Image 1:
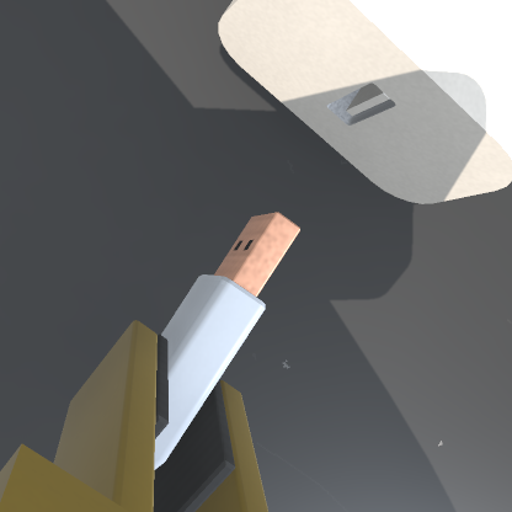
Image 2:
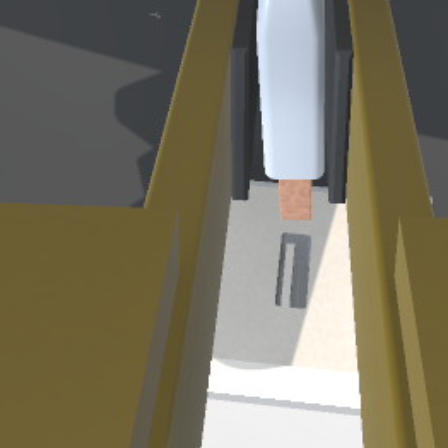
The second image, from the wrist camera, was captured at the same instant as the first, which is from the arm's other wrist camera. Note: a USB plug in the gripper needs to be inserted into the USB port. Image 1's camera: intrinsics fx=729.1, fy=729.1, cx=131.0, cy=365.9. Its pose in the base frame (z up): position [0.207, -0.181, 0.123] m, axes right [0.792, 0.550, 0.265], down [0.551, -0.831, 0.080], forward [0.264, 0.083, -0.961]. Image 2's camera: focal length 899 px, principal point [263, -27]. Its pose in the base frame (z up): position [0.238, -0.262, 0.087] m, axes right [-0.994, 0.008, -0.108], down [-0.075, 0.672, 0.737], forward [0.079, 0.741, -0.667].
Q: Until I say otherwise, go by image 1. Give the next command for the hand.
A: Swing the USB plug's back end 7° nearer to the camera, pivoting on its tip. Twist it 4° clockwise, as seen from its back end. Move the USB plug 1 mm to the right and 4 mm nearer to the camera. Then slide it straight in.

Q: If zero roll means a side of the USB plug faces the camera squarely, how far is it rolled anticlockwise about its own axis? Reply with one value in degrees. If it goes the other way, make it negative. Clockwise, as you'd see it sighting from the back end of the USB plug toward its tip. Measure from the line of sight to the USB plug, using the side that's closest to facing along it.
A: -15
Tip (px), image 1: [275, 221]
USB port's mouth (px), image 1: [359, 105]
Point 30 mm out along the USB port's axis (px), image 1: [251, 270]
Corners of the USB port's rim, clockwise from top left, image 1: [325, 105], [372, 82], [397, 105], [348, 126]
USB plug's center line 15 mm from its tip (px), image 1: [221, 305]
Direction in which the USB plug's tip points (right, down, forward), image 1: [0.54, -0.84, -0.05]
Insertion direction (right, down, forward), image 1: [0.55, -0.83, 0.08]
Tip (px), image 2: [296, 186]
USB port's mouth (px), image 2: [293, 269]
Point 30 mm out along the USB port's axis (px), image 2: [297, 176]
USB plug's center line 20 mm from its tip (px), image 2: [294, 96]
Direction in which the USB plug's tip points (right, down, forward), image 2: [0.04, 0.76, 0.65]
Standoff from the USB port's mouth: 21 mm
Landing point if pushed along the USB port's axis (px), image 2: [294, 248]
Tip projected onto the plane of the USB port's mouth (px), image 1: [347, 112]

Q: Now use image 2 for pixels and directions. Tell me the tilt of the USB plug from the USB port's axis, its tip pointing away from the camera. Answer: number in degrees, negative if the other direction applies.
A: -7

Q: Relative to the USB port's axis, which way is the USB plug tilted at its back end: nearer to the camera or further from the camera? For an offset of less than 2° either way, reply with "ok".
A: Further

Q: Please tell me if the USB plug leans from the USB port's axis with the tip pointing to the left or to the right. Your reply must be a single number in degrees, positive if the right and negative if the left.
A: 2

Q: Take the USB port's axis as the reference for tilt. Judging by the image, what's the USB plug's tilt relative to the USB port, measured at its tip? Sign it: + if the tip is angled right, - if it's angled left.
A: 2°

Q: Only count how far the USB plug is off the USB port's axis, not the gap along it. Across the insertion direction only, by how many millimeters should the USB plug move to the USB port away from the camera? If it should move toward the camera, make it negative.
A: -4 mm

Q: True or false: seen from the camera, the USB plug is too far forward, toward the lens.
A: False
